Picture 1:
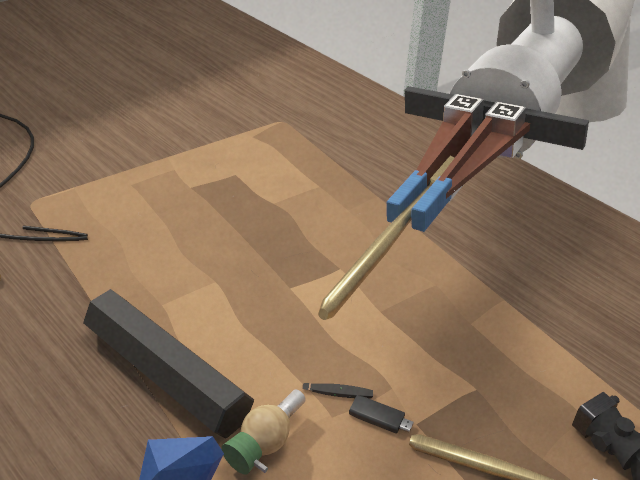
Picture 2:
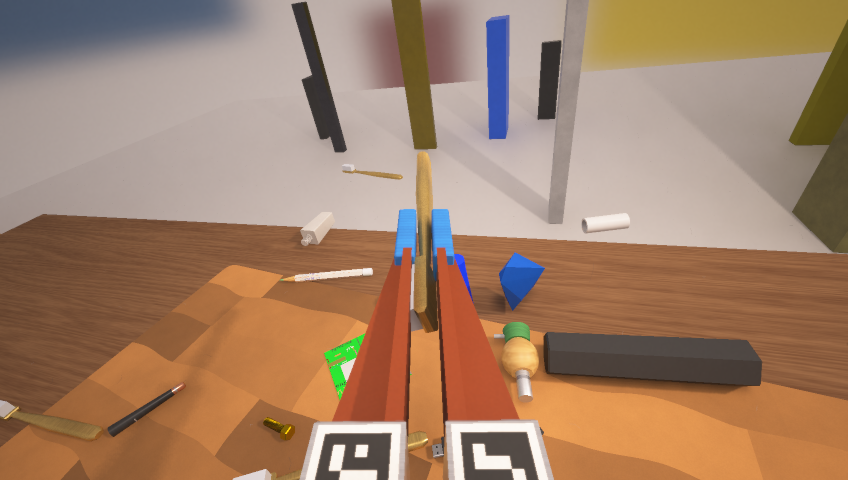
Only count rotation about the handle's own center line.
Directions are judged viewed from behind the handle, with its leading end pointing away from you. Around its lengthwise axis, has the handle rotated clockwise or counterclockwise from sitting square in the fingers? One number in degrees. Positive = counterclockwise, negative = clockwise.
18
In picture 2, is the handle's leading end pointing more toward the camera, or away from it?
Away
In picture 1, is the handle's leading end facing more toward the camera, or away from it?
Toward
